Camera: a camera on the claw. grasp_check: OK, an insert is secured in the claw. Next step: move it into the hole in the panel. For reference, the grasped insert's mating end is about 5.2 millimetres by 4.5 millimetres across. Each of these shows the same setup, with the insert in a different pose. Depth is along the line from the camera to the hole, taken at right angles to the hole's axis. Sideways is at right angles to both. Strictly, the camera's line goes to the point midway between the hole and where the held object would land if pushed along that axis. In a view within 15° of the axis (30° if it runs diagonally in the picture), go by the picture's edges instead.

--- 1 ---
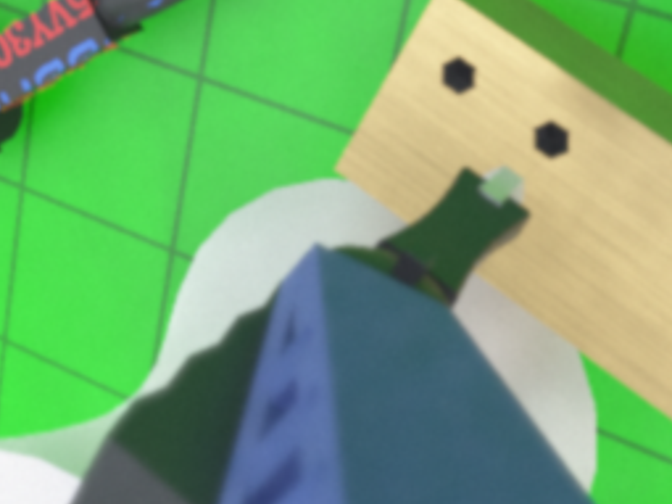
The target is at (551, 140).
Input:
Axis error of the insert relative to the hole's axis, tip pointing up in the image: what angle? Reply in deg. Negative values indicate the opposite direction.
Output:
0

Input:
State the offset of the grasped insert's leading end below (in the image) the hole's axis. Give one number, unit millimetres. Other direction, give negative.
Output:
0.0

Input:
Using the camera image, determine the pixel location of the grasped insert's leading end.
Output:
(505, 186)

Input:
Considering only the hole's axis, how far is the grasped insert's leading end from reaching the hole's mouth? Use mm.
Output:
18.7 mm

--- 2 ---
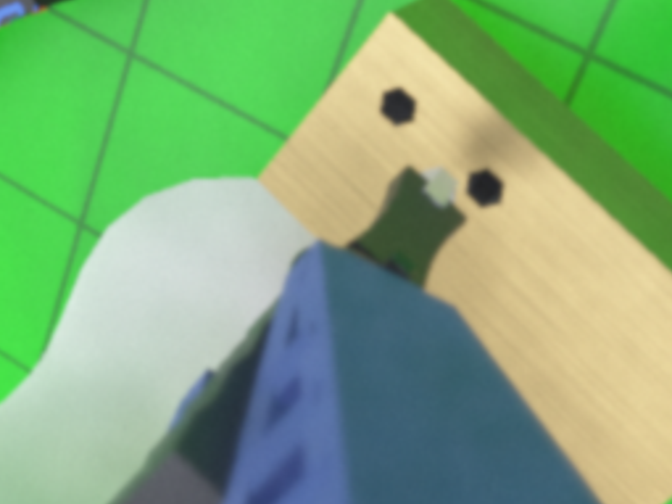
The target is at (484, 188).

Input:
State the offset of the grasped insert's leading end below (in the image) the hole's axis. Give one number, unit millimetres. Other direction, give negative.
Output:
-2.2

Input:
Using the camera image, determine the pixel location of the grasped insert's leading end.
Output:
(437, 186)

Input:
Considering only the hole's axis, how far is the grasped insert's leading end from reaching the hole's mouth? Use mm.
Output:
7.3 mm

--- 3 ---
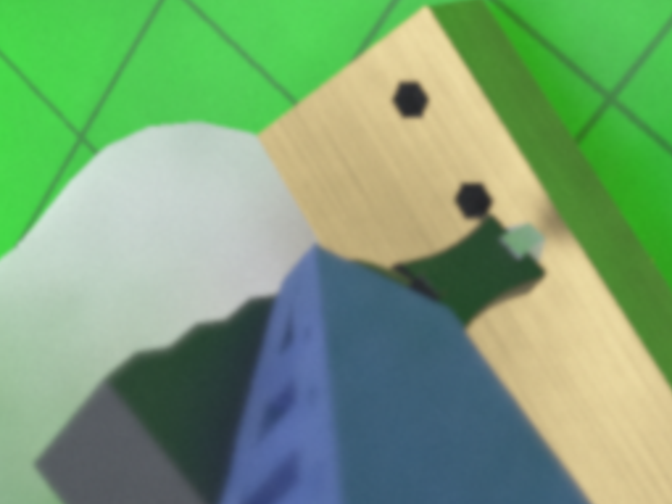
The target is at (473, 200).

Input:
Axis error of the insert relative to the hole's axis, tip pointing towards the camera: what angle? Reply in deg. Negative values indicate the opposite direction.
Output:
-2

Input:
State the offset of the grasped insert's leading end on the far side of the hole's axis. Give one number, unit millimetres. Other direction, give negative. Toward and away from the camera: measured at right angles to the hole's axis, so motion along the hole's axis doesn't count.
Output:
-5.7

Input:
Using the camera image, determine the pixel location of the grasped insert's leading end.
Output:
(525, 242)

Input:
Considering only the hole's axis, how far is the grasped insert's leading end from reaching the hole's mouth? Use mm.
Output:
5.2 mm

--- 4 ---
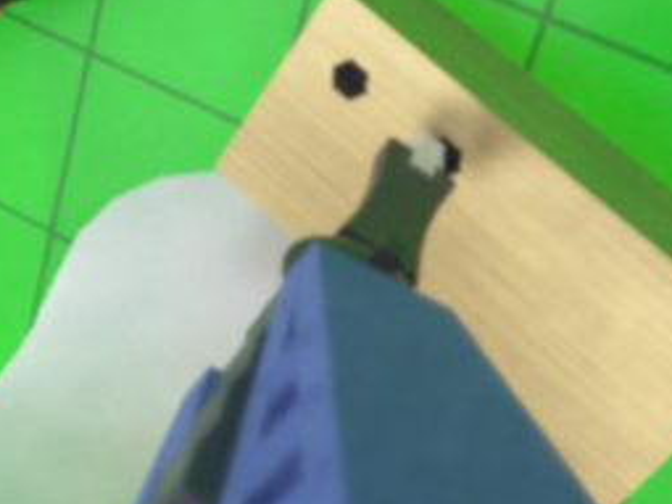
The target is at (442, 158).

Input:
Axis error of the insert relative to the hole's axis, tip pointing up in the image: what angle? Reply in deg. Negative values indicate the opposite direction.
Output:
4

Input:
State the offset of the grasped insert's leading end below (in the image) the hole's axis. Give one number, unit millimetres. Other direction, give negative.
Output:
-1.1

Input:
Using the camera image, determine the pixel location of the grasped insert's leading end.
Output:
(424, 153)

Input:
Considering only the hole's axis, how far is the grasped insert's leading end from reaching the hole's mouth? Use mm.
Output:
2.2 mm

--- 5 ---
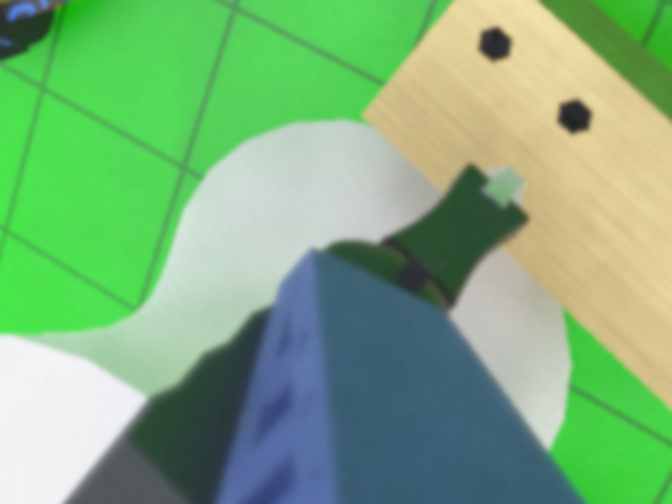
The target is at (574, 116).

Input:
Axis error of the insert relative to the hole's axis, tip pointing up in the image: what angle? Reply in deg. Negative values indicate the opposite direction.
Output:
0

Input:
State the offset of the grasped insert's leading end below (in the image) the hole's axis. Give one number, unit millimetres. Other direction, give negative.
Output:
0.0

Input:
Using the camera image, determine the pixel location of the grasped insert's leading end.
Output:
(505, 185)

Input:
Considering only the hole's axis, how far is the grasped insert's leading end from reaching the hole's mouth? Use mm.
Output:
29.5 mm
